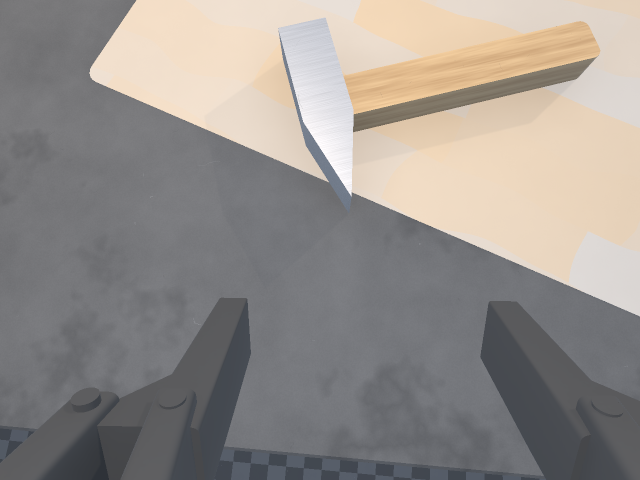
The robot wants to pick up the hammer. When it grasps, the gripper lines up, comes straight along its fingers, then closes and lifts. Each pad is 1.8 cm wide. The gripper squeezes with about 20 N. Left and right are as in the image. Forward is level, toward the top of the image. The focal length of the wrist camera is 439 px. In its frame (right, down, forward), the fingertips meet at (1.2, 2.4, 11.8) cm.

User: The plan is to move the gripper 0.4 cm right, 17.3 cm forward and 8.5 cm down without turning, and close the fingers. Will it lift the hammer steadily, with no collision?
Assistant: No.

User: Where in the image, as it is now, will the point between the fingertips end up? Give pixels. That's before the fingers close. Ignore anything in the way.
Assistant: (353, 18)

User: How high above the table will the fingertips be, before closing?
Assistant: 6.9 cm
